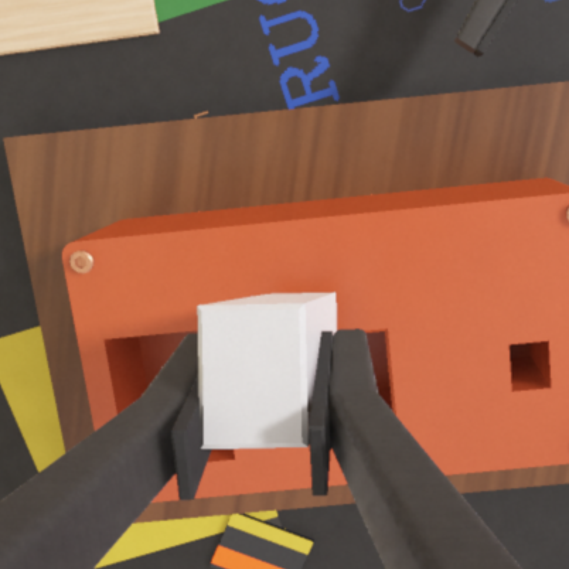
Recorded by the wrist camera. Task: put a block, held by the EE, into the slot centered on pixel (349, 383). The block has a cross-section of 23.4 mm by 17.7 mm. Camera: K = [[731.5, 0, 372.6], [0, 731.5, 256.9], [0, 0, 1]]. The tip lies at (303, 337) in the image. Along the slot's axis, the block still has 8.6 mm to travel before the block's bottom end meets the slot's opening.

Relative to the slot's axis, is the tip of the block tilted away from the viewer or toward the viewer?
away

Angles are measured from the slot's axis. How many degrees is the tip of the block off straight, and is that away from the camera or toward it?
13°, away from the camera

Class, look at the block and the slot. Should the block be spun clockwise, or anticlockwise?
anticlockwise

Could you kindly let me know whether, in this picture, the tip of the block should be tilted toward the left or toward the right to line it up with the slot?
The tip should be tilted toward the left.

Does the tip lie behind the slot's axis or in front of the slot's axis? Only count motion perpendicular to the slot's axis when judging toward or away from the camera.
in front

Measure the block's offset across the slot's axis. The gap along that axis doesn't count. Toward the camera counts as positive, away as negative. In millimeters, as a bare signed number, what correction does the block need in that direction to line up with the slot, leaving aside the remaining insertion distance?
-14

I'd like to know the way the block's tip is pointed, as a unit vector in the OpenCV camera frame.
[0.02, 0.02, 1.00]

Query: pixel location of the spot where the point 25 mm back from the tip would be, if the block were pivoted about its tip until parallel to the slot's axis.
(293, 370)

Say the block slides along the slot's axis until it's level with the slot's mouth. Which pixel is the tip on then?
(306, 327)
